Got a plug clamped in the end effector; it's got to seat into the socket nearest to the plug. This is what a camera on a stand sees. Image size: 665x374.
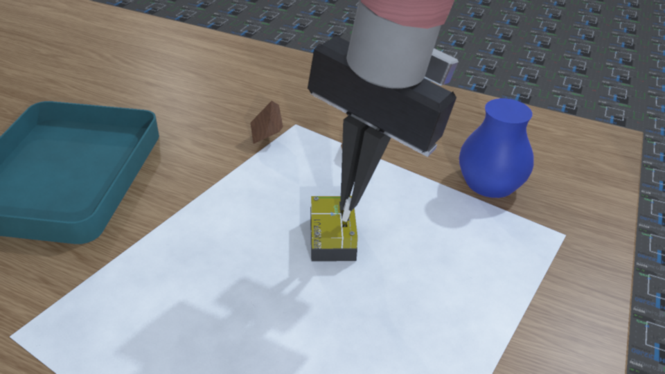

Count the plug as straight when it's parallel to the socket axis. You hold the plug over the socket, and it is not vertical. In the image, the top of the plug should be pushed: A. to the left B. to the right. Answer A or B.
A
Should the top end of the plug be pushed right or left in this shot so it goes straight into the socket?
Left.
